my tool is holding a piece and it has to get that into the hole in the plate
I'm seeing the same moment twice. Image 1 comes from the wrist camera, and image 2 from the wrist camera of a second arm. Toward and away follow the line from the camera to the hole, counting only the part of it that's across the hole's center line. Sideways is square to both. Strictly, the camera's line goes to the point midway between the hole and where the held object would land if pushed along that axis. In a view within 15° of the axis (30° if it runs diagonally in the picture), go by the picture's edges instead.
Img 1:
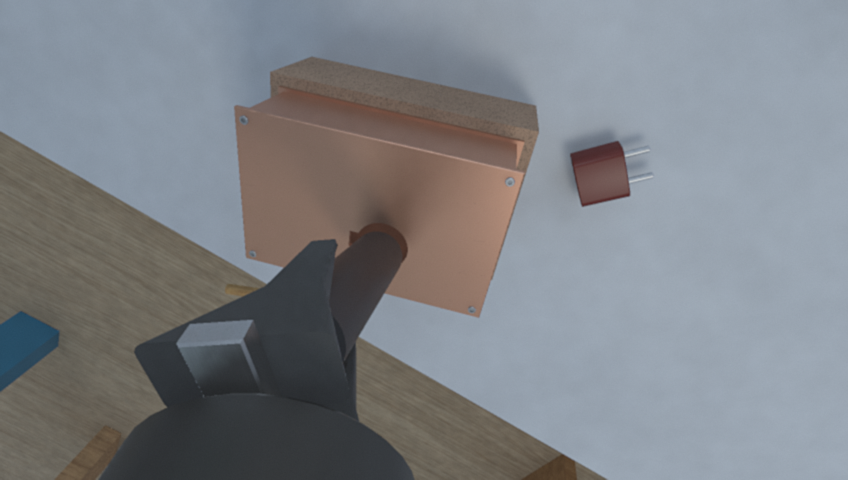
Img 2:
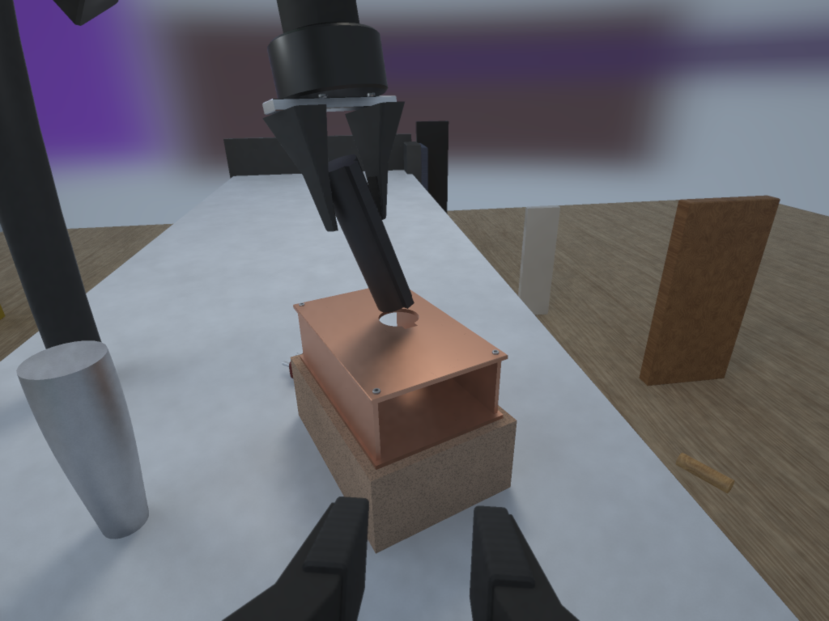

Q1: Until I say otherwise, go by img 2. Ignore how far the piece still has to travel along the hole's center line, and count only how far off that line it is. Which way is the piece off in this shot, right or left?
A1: It's off to the left.
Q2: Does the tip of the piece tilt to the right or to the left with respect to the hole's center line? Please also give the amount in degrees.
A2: right, 18°
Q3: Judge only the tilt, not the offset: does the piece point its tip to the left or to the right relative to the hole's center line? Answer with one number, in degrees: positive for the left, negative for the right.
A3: -18
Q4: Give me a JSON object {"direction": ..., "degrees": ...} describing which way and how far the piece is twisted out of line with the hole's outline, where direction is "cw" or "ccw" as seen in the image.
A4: {"direction": "ccw", "degrees": 15}
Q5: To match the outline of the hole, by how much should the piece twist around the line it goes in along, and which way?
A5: Clockwise, 15°.
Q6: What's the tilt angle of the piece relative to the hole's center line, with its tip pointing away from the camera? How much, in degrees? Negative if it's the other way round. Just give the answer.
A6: 8
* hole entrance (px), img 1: (381, 246)
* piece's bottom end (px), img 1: (377, 256)
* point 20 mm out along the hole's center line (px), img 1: (371, 266)
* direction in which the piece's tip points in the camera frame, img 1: [0.10, -0.20, 0.97]
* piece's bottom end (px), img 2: (394, 301)
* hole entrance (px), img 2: (398, 317)
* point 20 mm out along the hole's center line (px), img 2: (398, 291)
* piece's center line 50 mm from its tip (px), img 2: (368, 240)
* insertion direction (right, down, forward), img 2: [0.01, 0.91, 0.42]
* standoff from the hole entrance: 13 mm
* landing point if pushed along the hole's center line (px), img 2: (395, 317)
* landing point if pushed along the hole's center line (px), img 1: (384, 243)
